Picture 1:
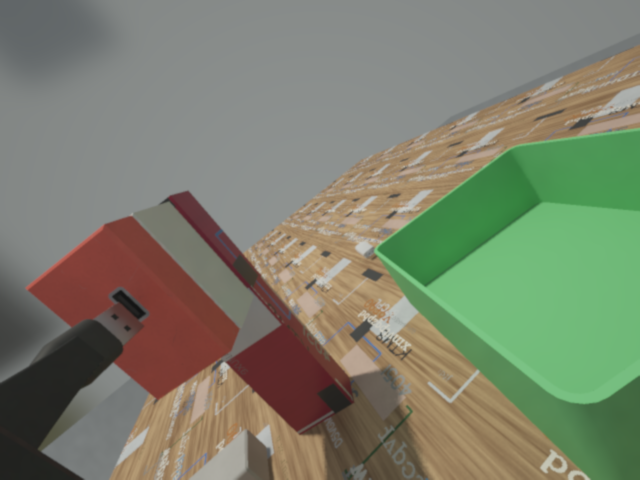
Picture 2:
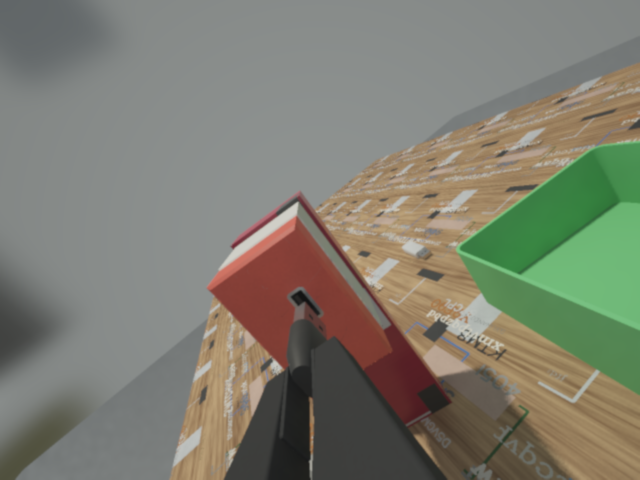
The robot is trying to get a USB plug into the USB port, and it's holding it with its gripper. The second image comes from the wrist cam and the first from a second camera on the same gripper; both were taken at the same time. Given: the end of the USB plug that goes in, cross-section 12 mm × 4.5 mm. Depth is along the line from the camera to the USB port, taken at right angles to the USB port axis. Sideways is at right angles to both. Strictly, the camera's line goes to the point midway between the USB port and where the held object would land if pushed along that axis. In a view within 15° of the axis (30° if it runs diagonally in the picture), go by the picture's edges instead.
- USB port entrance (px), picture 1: (129, 305)
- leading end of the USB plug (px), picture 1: (127, 317)
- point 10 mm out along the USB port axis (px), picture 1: (110, 321)
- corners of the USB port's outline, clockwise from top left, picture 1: (111, 296), (120, 289), (146, 313), (137, 320)
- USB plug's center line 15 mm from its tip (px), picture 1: (94, 344)
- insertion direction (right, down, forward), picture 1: [-0.05, -0.28, 0.96]
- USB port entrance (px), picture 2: (305, 305)
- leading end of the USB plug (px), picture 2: (310, 317)
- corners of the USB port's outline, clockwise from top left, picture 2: (289, 296), (300, 289), (320, 313), (310, 320)
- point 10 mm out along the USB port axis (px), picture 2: (305, 321)
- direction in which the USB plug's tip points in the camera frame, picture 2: [-0.03, -0.25, 0.97]
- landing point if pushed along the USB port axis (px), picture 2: (310, 310)
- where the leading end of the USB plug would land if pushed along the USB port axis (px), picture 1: (135, 310)

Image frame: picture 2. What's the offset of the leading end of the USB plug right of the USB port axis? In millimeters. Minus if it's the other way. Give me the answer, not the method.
1.7

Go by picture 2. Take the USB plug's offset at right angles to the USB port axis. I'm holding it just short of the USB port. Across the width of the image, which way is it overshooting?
To the right.

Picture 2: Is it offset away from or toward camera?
Away

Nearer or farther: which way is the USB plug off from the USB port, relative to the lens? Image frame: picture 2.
Farther

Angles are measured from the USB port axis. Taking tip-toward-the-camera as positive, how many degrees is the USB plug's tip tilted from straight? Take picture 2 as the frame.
-2 degrees

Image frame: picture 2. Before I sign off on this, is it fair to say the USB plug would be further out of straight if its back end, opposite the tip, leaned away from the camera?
No
